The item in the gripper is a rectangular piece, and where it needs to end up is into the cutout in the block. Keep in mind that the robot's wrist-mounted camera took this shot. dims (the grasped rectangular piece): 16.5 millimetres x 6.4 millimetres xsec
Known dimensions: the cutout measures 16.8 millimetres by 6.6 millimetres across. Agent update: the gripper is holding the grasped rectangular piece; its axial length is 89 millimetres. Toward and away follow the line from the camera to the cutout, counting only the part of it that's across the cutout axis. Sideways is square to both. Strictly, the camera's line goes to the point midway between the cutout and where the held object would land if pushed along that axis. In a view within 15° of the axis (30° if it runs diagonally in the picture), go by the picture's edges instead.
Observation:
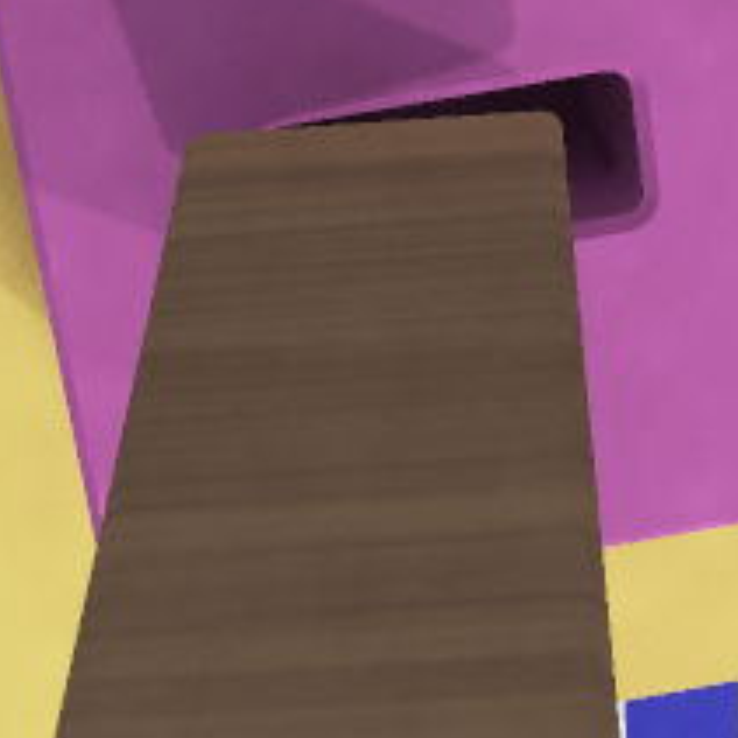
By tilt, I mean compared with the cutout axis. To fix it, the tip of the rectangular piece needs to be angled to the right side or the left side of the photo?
It needs to be angled to the left side.

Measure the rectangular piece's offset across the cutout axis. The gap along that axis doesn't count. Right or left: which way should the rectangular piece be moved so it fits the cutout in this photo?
right

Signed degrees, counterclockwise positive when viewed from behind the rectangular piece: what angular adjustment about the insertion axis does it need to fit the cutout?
+4.0

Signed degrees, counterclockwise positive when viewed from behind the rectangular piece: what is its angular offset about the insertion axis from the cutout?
-4.0

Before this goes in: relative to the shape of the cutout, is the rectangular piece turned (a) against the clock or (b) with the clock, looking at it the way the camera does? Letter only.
b

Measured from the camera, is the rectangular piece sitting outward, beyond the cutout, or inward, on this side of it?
Inward

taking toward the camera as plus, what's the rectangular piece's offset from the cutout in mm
+1.7 mm

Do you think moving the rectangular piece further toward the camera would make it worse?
Yes
